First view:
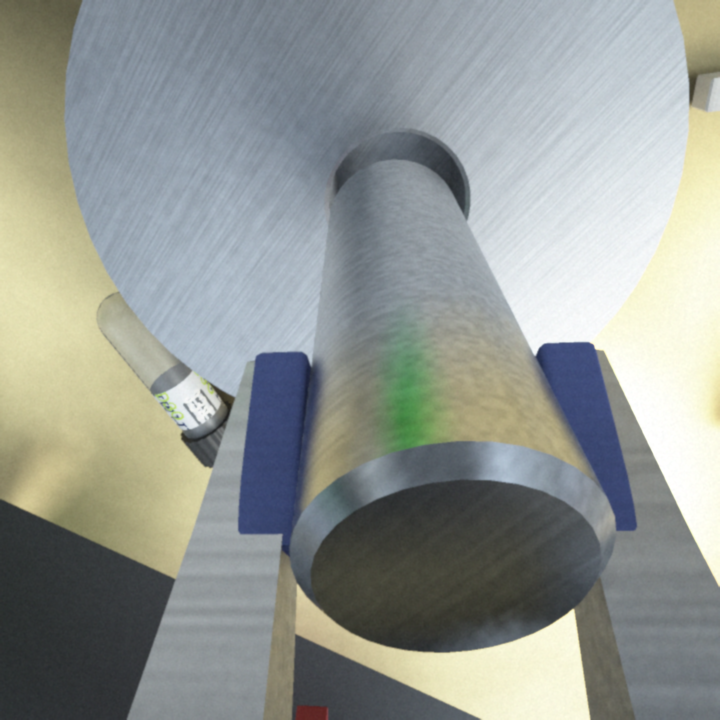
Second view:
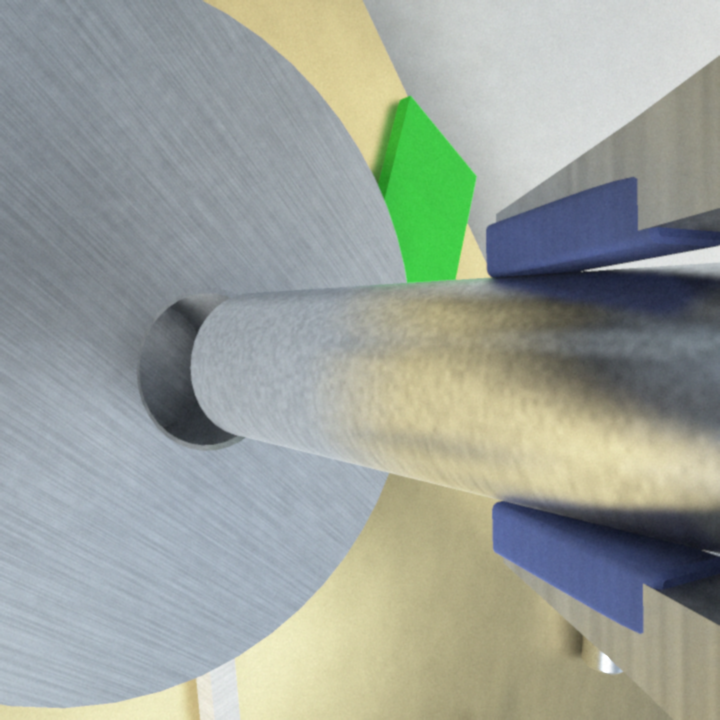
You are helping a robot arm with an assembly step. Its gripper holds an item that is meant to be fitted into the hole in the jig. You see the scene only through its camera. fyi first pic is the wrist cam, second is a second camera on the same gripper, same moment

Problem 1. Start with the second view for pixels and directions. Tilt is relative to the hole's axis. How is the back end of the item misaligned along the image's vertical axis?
Tilted down
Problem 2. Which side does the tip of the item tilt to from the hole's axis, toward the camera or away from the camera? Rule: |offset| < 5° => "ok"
ok
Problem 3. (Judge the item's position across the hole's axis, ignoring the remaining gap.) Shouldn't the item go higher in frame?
No
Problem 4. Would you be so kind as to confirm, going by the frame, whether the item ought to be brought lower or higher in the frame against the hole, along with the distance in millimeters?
Lower, 1.3 mm
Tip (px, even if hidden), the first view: (393,223)
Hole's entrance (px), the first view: (397,206)
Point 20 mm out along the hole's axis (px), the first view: (399,235)
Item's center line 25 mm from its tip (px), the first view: (400,270)
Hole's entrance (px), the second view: (216,369)
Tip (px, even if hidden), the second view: (249,364)
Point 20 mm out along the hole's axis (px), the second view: (273,371)
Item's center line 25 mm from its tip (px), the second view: (335,371)
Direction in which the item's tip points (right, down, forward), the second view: [-0.74, -0.05, 0.67]
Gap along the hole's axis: 12.5 mm
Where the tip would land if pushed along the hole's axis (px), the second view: (216,363)
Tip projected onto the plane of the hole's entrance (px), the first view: (391,206)
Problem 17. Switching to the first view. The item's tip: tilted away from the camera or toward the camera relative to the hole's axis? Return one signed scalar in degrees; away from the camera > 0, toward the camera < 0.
-1
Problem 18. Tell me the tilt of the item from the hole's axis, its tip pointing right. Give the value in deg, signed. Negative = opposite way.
-2
